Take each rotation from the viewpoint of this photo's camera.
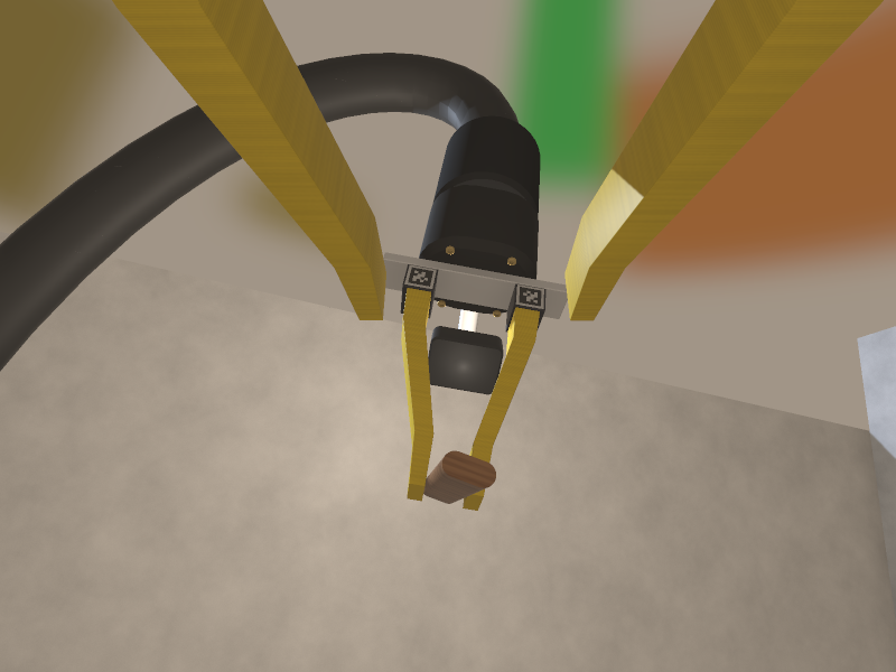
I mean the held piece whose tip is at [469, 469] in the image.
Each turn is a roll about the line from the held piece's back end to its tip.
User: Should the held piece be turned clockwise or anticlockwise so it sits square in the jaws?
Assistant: Anticlockwise

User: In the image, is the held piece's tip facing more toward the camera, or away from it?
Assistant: Toward

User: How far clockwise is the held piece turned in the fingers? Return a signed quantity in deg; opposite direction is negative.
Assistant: 10
